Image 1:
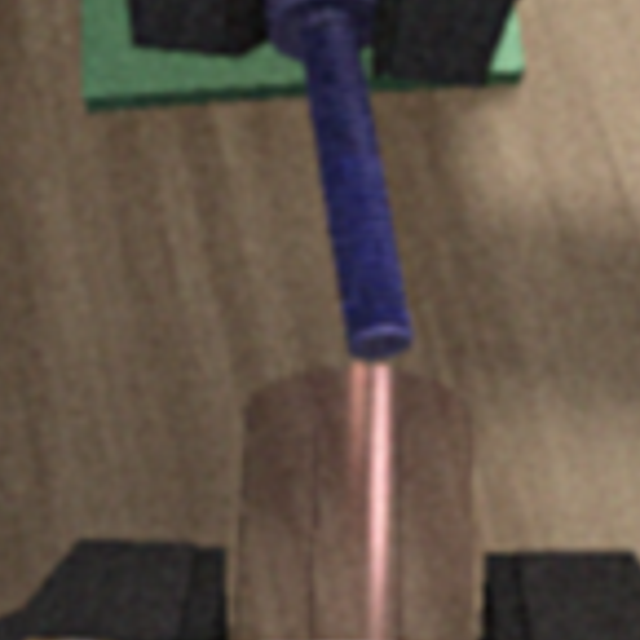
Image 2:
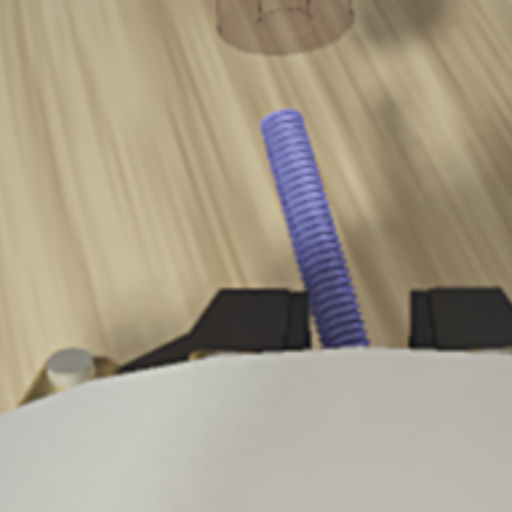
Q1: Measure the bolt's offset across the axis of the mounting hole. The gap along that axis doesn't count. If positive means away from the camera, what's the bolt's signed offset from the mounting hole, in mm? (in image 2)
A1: +6.3 mm
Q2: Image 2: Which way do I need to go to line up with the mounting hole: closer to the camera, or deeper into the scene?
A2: Closer to the camera.
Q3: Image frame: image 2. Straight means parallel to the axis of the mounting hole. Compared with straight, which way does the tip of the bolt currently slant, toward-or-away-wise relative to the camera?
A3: Away from the camera
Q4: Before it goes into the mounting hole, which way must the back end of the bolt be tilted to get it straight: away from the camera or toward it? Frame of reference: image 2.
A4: The back end must be tilted 6.6° away from the camera.
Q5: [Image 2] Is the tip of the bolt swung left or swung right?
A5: It's swung left.
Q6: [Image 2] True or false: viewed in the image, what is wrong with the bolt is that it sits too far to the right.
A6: False
